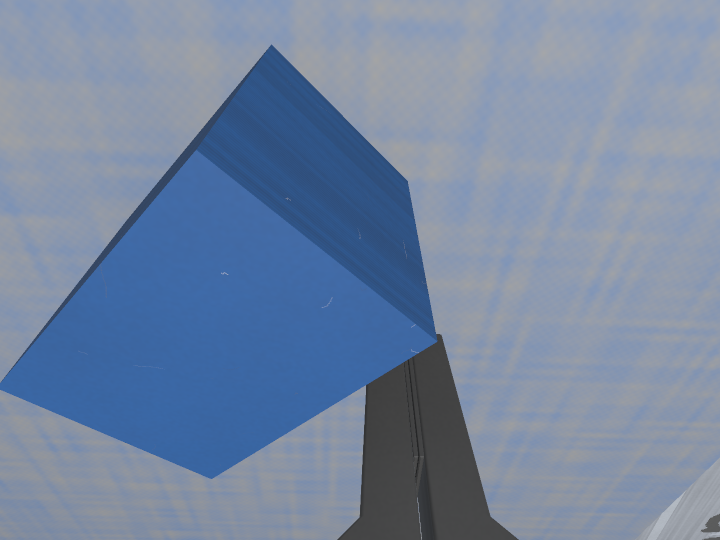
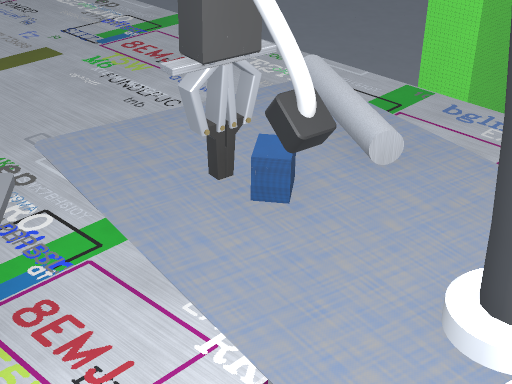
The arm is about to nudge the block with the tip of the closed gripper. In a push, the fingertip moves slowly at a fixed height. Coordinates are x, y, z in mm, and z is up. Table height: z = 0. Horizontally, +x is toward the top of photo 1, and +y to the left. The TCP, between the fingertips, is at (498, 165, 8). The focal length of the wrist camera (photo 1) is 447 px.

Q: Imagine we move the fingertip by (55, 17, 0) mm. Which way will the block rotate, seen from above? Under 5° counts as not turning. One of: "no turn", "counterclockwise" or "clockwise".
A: counterclockwise

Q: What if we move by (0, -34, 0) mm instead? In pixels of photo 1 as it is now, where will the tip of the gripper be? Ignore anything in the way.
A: (550, 357)

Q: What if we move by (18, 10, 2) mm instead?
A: (359, 304)
